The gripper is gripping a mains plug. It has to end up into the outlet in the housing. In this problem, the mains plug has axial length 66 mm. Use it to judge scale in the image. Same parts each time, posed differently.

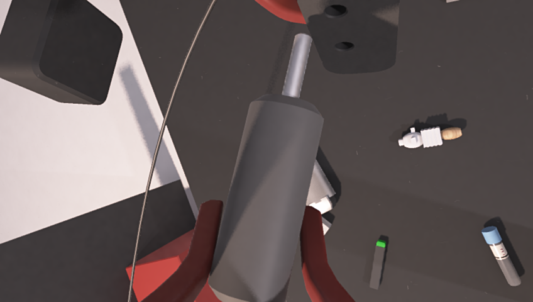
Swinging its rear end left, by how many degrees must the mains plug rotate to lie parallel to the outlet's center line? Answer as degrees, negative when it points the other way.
-10

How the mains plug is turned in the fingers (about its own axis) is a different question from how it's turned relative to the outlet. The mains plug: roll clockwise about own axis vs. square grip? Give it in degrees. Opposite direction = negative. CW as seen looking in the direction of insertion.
0

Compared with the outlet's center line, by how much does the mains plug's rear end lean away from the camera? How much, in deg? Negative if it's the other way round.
2

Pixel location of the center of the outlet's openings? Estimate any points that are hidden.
(340, 30)

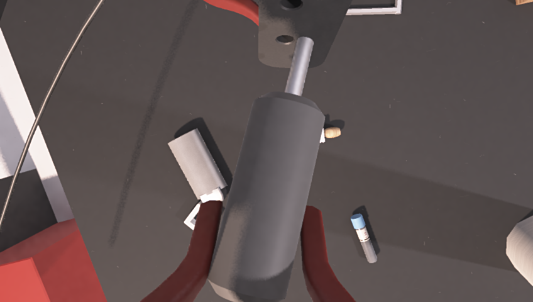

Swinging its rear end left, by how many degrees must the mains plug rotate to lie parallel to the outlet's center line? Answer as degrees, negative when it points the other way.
-11

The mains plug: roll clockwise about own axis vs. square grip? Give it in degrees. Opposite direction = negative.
0

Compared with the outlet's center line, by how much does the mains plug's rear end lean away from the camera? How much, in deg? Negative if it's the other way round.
-2

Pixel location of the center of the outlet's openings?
(287, 23)

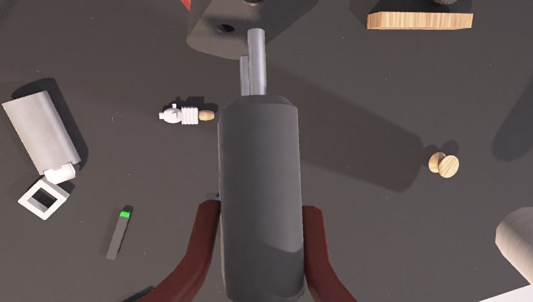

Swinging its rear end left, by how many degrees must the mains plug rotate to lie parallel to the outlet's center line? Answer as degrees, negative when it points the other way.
7

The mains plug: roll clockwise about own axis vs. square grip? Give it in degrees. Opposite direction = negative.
10

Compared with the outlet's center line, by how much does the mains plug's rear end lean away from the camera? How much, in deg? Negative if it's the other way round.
3

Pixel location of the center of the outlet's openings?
(237, 15)

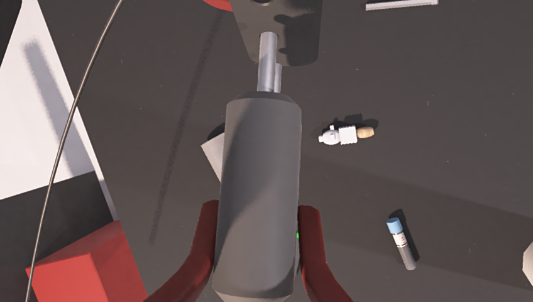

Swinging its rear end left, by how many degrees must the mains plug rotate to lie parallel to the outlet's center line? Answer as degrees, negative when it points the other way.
0

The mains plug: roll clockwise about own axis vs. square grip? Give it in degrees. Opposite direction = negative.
-7

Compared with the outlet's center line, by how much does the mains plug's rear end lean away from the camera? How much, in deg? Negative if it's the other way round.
0

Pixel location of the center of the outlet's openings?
(265, 19)

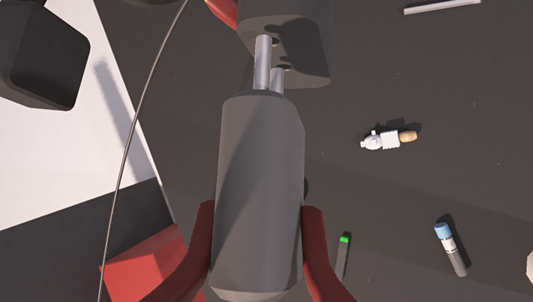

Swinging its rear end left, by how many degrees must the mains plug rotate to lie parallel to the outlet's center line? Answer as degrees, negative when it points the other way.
1

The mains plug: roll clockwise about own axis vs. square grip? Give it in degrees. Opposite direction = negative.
-14

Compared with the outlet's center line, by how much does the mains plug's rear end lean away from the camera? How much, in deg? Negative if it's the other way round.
-4

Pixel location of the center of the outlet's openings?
(277, 55)

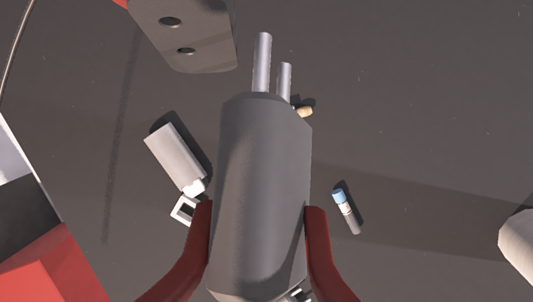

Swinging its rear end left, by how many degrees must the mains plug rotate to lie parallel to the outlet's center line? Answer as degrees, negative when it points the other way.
-7

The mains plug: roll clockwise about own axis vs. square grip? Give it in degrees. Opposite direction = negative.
-21

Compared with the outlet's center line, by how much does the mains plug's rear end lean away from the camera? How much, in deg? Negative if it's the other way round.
-3

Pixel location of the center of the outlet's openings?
(179, 38)

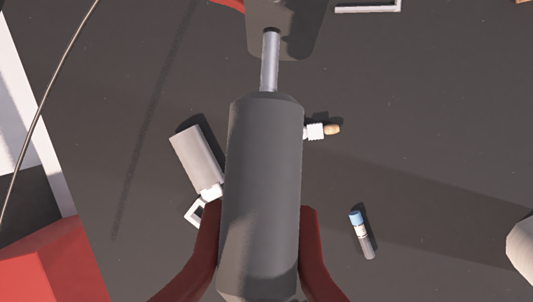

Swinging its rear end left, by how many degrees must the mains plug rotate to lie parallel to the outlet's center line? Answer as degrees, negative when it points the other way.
0

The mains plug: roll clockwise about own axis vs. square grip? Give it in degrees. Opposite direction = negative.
0

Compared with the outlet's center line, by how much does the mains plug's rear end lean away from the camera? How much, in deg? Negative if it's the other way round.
0

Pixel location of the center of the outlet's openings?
(272, 15)

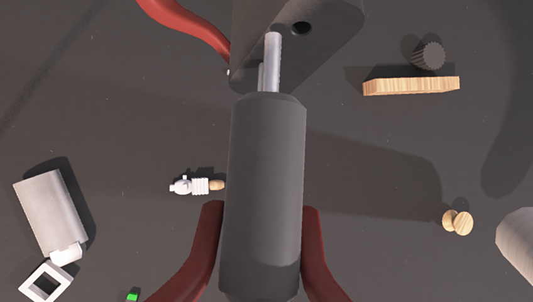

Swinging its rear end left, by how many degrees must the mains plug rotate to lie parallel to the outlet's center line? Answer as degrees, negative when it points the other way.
-3

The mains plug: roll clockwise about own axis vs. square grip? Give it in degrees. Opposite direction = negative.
5

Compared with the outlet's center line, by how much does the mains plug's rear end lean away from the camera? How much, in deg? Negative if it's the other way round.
11

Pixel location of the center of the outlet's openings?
(284, 48)
